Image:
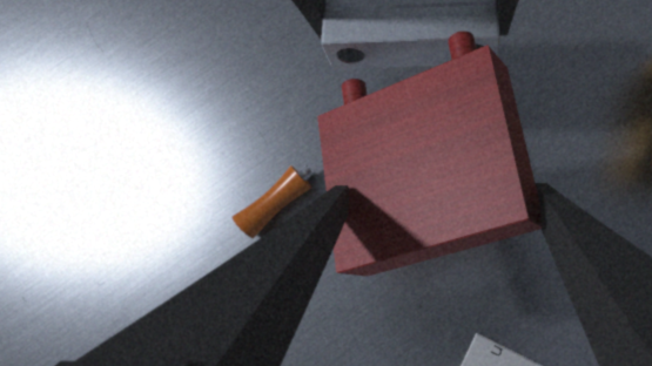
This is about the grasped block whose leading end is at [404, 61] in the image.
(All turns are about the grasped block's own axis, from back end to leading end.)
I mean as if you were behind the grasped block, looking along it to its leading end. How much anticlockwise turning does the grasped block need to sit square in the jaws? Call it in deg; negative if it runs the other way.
-26
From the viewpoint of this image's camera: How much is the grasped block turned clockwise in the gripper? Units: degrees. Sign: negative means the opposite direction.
-26
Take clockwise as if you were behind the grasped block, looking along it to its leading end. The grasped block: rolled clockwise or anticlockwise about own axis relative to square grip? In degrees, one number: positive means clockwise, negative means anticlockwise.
-26
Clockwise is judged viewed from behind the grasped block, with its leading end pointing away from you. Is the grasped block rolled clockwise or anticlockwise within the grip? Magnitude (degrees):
26 degrees anticlockwise
